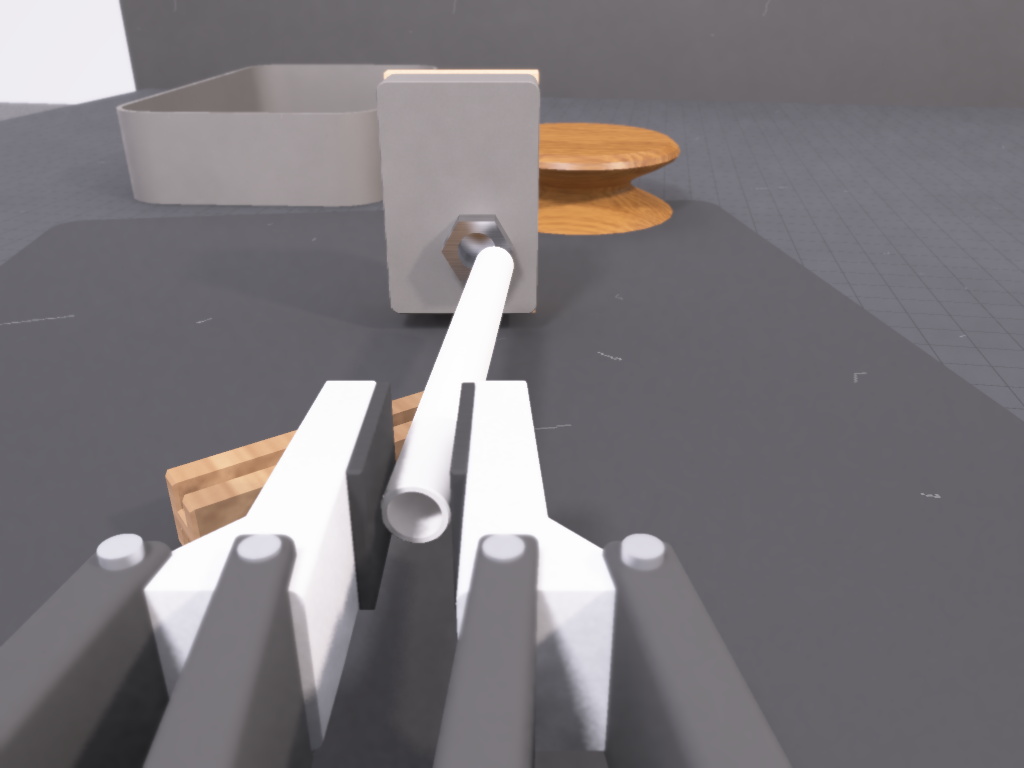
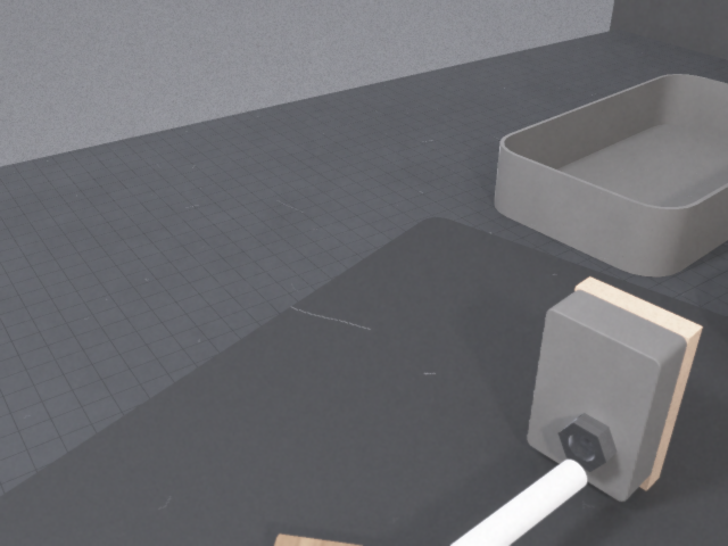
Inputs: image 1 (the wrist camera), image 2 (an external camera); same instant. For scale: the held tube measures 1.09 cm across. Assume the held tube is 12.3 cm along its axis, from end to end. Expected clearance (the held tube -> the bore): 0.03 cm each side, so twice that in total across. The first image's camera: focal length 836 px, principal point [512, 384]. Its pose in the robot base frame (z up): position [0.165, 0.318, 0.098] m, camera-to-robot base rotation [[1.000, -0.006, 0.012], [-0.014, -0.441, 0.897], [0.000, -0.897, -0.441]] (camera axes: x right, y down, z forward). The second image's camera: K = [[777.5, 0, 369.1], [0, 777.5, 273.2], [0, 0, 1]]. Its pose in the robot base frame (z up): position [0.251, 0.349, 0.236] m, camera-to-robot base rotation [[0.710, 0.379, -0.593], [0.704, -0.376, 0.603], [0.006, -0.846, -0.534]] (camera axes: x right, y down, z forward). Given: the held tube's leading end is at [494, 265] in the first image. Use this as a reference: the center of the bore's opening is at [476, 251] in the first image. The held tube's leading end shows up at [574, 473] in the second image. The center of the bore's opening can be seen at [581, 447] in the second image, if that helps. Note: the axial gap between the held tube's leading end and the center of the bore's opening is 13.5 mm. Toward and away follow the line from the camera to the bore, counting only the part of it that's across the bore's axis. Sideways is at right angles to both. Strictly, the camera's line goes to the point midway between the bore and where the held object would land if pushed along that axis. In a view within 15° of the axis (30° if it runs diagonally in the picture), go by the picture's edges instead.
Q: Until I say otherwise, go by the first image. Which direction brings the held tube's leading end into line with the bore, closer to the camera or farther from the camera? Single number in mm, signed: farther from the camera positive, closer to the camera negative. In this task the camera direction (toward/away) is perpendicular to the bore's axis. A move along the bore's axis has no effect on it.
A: 0.7
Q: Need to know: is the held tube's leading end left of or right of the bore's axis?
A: right
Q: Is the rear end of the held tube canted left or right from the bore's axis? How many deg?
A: 4.6° left
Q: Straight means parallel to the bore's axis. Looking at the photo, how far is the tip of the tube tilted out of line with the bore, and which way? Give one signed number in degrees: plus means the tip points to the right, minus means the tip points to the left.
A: 4.6°
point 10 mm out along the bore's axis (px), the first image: [475, 262]
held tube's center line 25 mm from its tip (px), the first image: [484, 295]
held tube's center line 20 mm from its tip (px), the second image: [538, 500]
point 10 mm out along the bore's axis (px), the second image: [566, 461]
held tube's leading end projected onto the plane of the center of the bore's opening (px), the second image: [594, 454]
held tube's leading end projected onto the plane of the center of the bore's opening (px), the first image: [495, 251]
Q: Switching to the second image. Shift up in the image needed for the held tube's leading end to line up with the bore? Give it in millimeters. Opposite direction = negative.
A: 4.9
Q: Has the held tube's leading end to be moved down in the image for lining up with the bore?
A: no
